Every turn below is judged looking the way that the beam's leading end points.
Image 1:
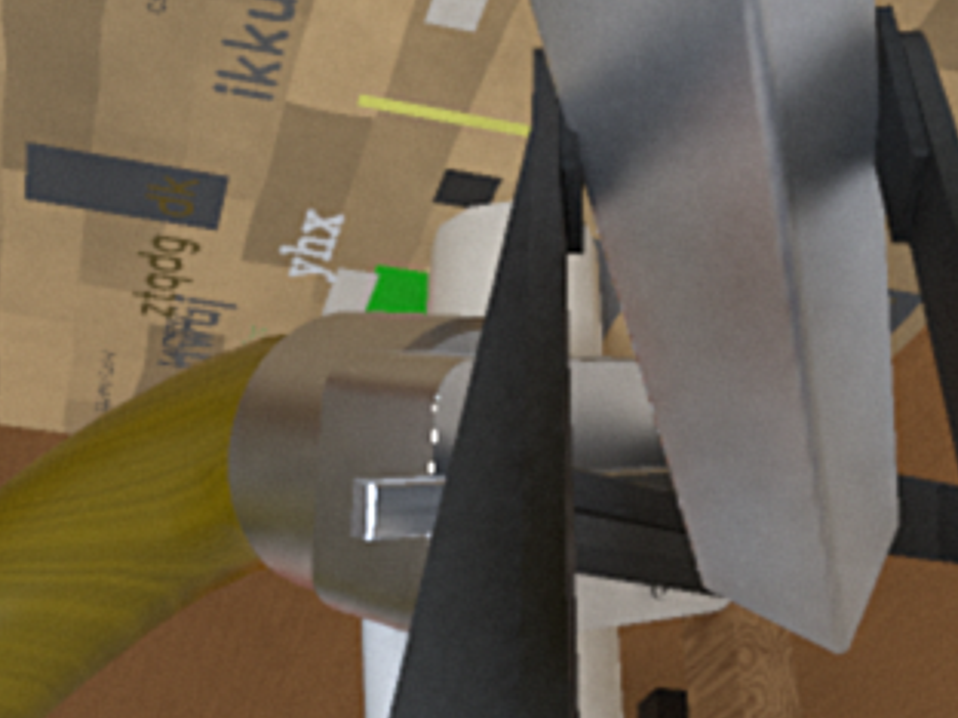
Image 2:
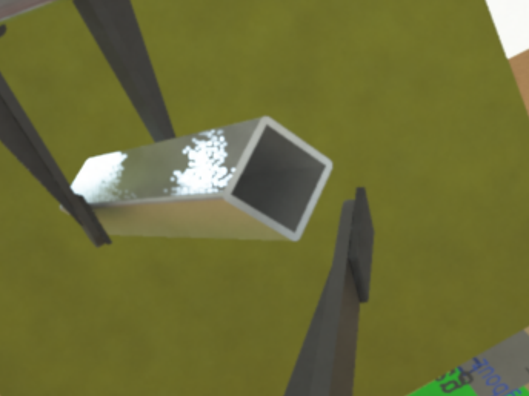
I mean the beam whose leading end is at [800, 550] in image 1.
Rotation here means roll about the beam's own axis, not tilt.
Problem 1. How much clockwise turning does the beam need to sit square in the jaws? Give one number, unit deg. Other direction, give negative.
-30
